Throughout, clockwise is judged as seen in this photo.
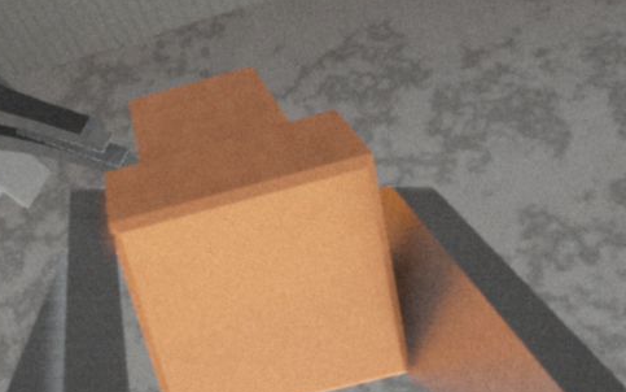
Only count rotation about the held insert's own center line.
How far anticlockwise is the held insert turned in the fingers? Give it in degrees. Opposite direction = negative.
16
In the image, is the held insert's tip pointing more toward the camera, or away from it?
away
